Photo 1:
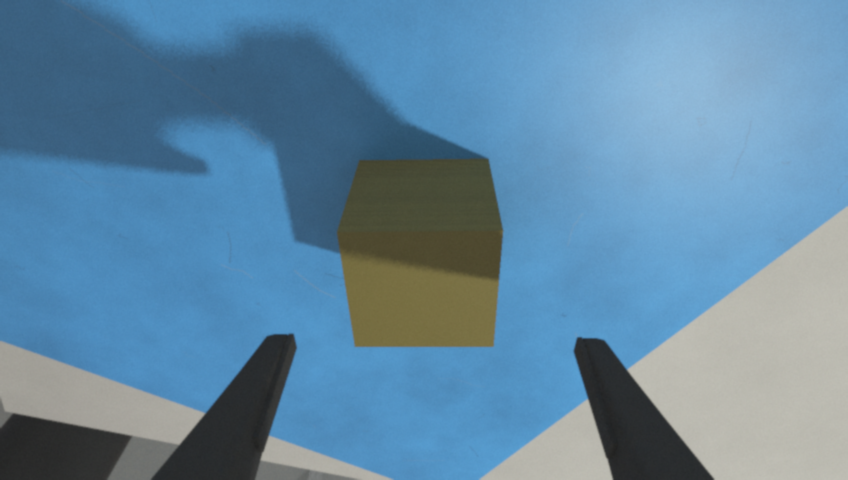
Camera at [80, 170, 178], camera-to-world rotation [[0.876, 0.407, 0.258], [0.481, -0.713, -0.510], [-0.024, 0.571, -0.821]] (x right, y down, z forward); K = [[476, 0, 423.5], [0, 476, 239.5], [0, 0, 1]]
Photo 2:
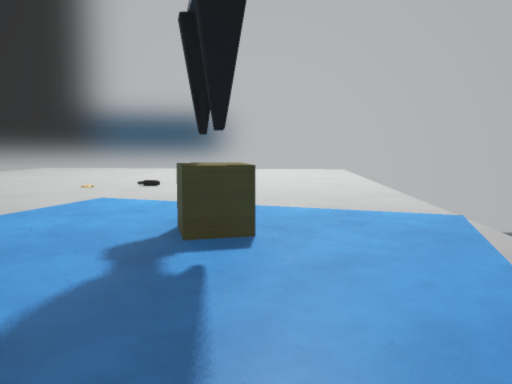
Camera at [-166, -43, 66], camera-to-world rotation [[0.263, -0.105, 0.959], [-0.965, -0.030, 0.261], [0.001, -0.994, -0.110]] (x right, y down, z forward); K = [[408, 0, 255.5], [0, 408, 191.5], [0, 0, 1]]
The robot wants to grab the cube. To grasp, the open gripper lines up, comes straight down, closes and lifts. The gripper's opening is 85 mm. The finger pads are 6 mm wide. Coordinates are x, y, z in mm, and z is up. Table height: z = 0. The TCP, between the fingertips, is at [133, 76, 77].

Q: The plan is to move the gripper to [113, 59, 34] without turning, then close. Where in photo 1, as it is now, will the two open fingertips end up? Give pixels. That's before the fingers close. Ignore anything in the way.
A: [258, 266] and [478, 268]

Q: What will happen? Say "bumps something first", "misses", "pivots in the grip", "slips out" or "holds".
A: bumps something first
